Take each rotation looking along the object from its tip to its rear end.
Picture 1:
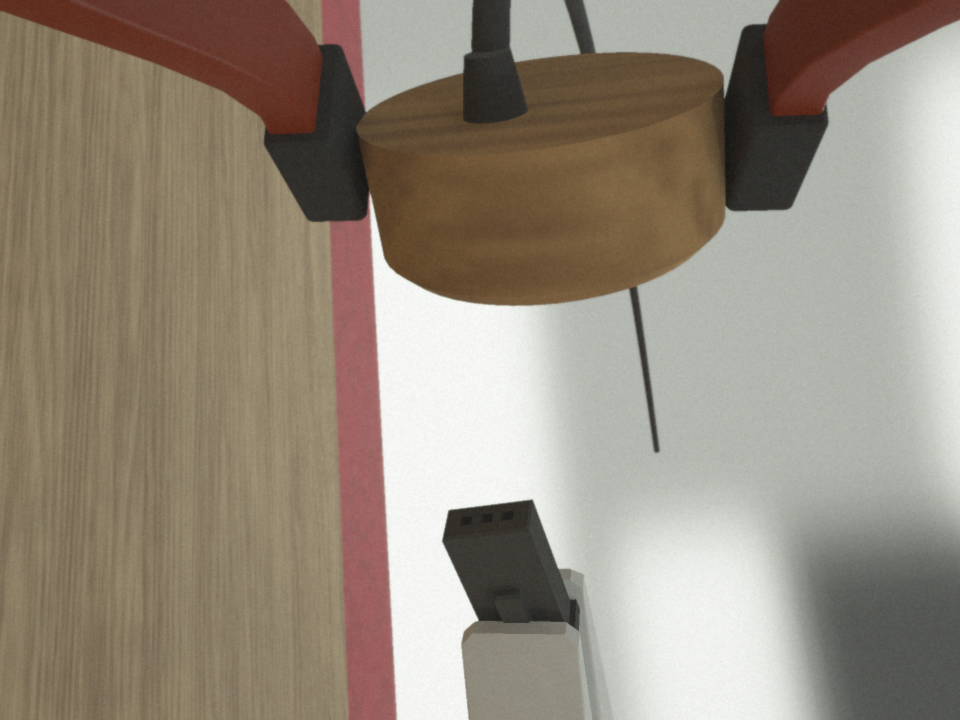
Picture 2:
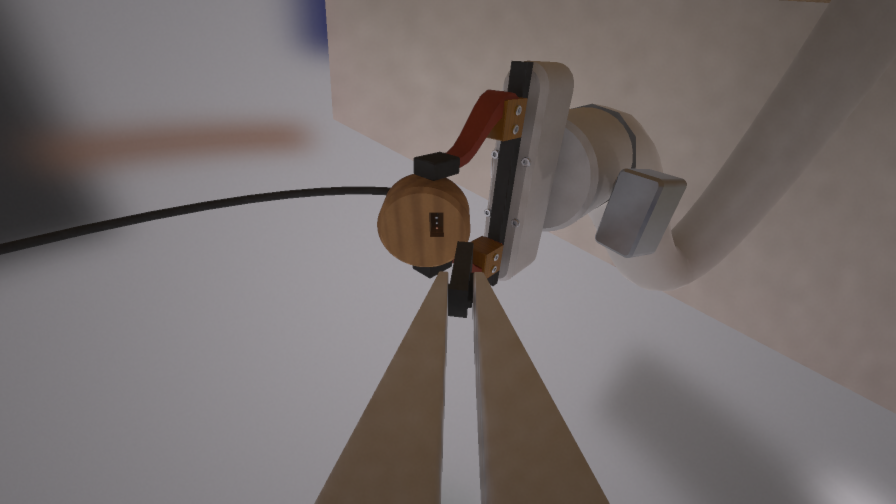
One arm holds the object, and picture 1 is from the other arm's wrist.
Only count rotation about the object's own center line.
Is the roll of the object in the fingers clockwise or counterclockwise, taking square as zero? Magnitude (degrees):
0°
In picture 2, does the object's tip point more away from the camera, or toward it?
Away
